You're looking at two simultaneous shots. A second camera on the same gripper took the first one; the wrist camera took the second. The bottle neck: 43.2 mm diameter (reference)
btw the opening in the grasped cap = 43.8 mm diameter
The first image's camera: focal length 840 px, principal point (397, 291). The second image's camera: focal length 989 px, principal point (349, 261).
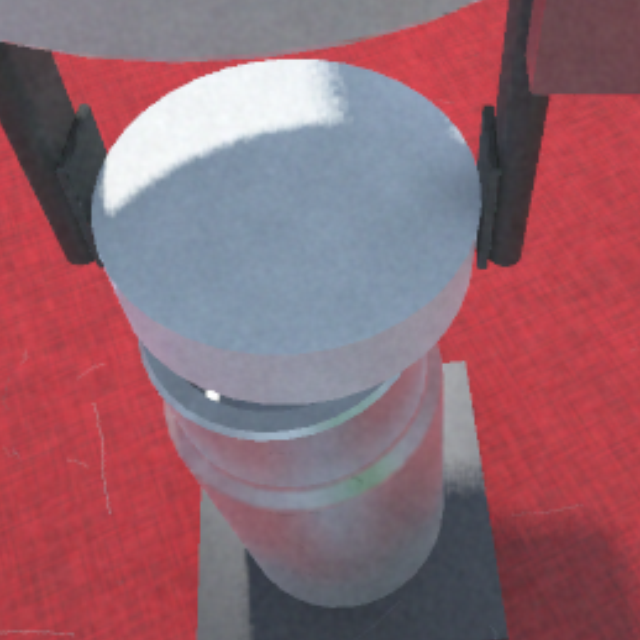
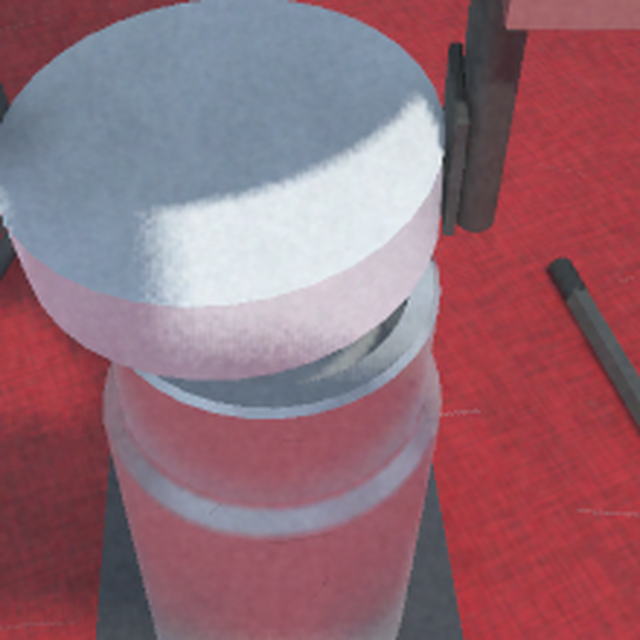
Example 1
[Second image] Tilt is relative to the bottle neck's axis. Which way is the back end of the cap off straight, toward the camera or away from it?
Toward the camera, by 1.9°.

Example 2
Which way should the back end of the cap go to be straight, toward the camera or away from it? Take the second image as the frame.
Away from the camera, by 1.9°.

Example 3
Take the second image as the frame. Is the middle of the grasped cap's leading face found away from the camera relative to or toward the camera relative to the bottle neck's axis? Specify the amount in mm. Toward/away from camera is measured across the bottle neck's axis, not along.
Toward, 1 mm

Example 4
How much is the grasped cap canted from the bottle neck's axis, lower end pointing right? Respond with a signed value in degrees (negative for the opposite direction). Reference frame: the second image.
4.2

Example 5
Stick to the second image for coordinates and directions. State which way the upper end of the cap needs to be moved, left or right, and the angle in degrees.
Right, 4.2 degrees

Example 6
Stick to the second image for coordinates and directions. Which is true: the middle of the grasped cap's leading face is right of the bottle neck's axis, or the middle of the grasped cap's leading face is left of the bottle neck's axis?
Left

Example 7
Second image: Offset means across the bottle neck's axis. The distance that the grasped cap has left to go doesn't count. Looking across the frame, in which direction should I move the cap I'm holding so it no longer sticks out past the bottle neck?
To the right.

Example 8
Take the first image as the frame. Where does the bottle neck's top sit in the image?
(279, 302)

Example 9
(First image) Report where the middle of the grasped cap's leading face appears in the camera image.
(296, 247)

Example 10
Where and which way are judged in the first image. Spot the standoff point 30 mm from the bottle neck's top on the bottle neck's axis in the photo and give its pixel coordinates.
(238, 171)

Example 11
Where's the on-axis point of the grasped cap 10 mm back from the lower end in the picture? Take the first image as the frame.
(290, 199)

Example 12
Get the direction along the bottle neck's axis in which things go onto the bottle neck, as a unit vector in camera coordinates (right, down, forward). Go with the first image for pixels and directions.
[0.04, 0.53, 0.85]

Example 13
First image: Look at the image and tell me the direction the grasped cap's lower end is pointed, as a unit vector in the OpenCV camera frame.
[-0.02, 0.57, 0.82]

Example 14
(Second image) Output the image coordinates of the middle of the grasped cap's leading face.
(233, 208)

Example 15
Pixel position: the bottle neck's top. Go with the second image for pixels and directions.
(271, 272)

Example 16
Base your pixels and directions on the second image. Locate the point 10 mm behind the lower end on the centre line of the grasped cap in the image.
(222, 145)

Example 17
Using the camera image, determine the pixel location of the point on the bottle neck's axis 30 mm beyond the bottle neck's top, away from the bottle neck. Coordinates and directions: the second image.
(267, 79)

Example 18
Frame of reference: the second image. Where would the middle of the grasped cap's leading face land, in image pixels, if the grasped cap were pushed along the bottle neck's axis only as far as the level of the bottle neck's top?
(237, 278)

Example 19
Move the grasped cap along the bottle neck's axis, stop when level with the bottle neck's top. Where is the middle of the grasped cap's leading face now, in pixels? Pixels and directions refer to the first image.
(308, 294)

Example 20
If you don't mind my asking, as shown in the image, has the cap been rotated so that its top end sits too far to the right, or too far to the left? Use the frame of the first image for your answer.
Its top end sits 4.5° too far to the right.

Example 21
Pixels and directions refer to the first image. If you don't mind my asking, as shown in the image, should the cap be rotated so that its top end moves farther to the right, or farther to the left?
Its top end should move 4.5° farther to the left.
